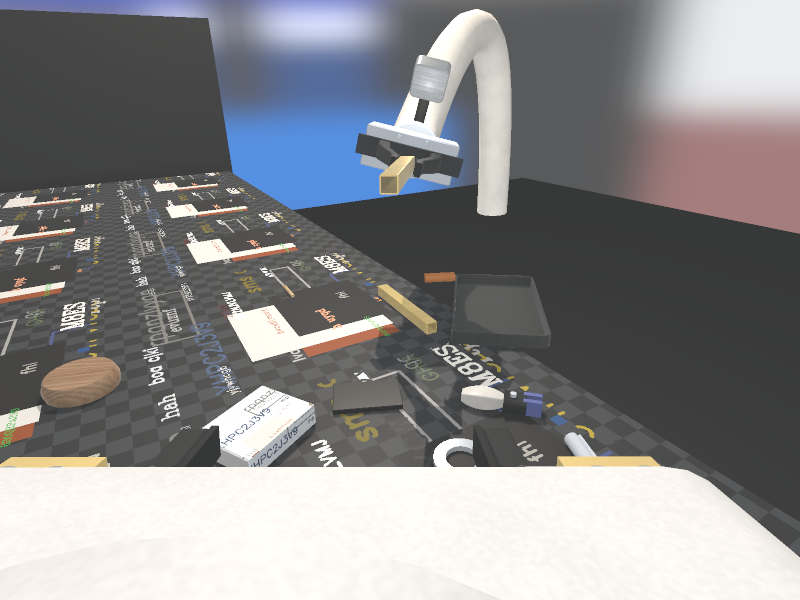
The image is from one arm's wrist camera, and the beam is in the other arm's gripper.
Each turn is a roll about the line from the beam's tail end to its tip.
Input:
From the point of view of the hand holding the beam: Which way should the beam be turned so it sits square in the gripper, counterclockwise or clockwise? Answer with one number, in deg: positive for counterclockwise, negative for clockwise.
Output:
14
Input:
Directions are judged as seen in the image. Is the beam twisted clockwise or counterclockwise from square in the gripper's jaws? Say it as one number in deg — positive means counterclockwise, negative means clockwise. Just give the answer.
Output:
14
